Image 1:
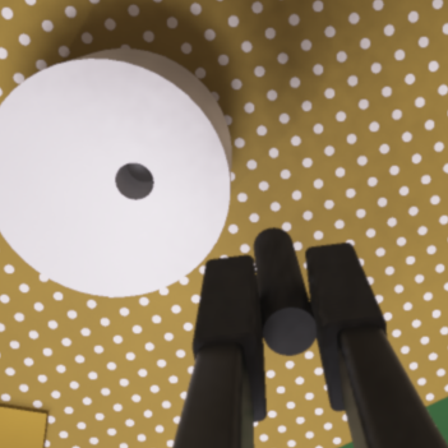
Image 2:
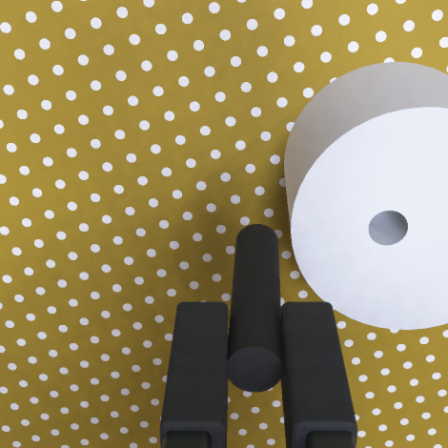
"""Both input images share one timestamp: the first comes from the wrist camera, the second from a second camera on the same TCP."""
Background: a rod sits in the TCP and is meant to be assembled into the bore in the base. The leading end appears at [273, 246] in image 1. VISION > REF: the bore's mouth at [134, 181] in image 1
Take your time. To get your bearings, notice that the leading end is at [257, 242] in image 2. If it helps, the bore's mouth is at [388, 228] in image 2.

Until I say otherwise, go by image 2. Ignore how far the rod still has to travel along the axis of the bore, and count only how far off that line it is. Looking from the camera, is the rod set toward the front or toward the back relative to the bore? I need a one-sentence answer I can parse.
It is set toward the front.
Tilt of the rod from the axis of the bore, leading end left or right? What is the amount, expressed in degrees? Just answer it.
1° right
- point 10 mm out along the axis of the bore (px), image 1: [129, 190]
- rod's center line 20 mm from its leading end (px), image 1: [279, 276]
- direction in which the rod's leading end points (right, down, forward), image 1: [-0.09, -0.38, 0.92]
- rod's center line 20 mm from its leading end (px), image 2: [256, 288]
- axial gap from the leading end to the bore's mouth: 0.0337 m
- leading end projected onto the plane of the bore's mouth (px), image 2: [256, 185]
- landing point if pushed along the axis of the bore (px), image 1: [267, 208]
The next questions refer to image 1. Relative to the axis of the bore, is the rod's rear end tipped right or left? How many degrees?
1° right
